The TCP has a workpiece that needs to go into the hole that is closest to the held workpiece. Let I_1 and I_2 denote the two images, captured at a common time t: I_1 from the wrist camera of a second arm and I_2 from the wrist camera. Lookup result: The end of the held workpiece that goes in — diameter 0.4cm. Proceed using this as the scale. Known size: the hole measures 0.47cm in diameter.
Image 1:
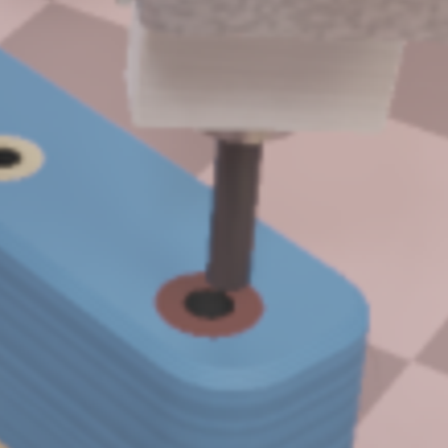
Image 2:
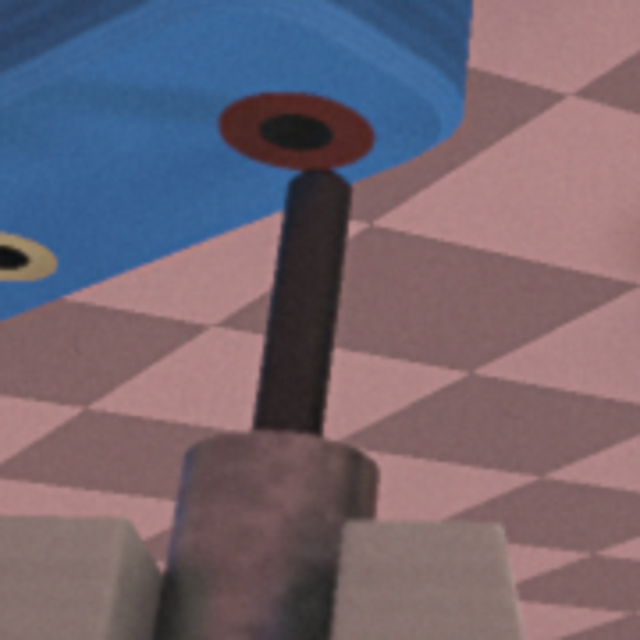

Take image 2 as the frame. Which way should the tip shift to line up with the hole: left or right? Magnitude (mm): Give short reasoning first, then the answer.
Tip at x=321, y=179, hole at x=296, y=132
Gap along the axis ≈ 3.9 mm
Pushed straight in, it lands at x=329, y=123
Its miss has a component of 30.6 px right
Scale that way ≈ 16.12 px/mm
Offset = 30.6 / 16.12 = 1.9 mm
So: left, 1.9 mm

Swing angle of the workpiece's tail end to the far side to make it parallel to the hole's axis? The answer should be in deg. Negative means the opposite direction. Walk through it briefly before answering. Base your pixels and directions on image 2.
Tip at x=321, y=179
20 mm back along its center line: x=277, y=503
If it were straight, that would be at x=277, y=503
The difference has a component of 0.0 px to the far side
At about 6.25 px/mm, that's 0.0 / 6.25 = 0.0 mm
Its tail end leans asin(0.0 / 20) = 0° that way
So: 0

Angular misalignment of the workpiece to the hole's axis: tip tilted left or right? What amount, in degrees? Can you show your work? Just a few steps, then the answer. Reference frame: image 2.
Tip at x=321, y=179
20 mm back along its center line: x=277, y=503
If it were straight, that would be at x=277, y=503
The difference has a component of 0.0 px left
At about 18.44 px/mm, that's 0.0 / 18.44 = 0.0 mm
Its tail end leans asin(0.0 / 20) = 0° that way
So: 0°

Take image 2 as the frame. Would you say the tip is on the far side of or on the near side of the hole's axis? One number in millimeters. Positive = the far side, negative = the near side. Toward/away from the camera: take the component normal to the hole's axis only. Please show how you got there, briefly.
Image 2: tip at x=321, y=179, hole at x=296, y=132
Image 1: tip at x=227, y=283, hole at x=209, y=304
Let g be the gap along the axis, d the offset away from image 2's camera, and s the offset to the right in image 2
s ≈ 1.9 mm
In image 2 it looks 2.6 mm out along the axis: 0.87 g + 0.49 d = 2.6
In image 1 it looks 1.5 mm across the axis (right is positive): -1.0 d - 0.08 s = 1.5
Solving: g = 3.9 mm, d = -1.7 mm
So: -1.7

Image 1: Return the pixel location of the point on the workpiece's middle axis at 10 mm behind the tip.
x=235, y=188

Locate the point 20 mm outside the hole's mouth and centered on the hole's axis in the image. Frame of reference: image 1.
x=224, y=113

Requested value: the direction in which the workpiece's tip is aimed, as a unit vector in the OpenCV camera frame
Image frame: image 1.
[-0.07, 0.82, 0.57]

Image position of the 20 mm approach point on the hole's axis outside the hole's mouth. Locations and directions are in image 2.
x=251, y=441

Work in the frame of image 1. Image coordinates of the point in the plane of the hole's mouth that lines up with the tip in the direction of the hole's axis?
x=224, y=319

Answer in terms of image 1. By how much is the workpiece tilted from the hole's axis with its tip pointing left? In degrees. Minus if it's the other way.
0

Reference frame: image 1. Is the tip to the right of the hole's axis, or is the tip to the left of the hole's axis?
right

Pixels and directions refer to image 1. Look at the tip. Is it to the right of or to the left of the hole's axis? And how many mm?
right, 1.5 mm
